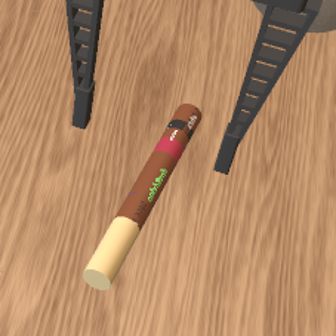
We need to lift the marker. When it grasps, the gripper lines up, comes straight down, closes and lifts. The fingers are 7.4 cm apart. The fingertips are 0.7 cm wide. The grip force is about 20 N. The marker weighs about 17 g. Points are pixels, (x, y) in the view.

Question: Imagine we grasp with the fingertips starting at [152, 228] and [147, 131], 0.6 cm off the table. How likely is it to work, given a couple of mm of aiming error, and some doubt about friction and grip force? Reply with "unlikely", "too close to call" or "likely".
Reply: too close to call
